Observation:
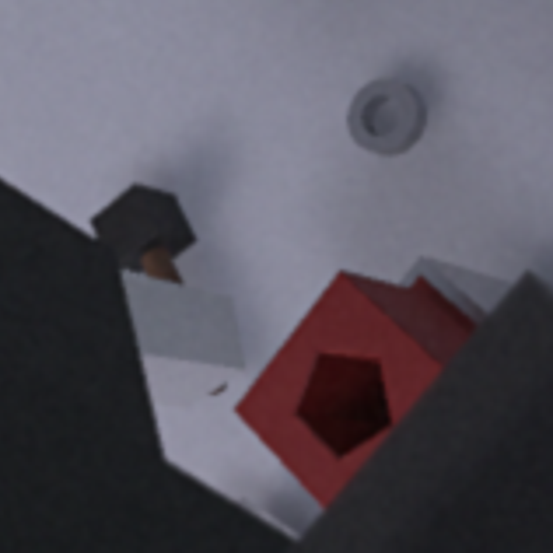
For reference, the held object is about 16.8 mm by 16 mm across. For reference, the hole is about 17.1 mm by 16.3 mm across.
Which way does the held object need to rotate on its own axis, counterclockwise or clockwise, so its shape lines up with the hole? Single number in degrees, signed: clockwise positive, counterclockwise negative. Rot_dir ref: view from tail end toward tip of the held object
0
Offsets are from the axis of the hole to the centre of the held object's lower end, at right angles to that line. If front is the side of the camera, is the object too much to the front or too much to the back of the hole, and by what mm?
Too much to the back, 2.2 mm.
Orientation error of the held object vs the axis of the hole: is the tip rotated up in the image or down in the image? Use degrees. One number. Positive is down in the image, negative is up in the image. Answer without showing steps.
0
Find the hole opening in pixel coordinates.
(343, 400)
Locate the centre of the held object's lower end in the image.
(195, 345)
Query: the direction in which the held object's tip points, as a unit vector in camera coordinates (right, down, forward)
[0.60, 0.17, 0.78]
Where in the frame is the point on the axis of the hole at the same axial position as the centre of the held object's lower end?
(203, 380)
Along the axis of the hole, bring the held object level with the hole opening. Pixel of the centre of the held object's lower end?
(335, 369)
